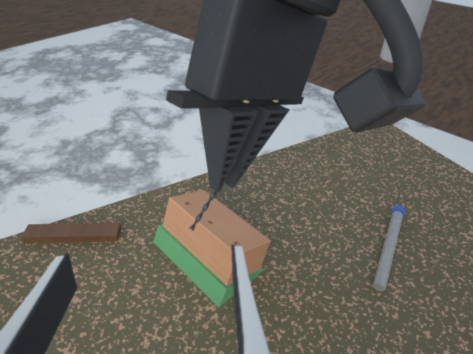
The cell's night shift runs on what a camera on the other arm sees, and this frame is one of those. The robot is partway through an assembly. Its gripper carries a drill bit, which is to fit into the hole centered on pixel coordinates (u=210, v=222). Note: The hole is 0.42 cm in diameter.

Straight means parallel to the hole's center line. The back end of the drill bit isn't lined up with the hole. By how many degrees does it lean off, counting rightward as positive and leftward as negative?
+17°

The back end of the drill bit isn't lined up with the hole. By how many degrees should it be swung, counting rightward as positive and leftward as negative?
-17°

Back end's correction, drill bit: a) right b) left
b

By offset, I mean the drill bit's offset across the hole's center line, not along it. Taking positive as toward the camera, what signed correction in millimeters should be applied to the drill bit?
-25.4 mm

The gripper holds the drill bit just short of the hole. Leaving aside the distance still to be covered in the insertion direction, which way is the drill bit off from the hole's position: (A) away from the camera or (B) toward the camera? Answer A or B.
B

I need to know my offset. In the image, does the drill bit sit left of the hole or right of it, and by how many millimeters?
Left of it, 12.6 mm

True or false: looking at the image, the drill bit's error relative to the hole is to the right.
False

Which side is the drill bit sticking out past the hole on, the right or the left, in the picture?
left

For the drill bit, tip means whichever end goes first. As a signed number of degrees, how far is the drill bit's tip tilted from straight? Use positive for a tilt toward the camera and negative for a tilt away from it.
+22°
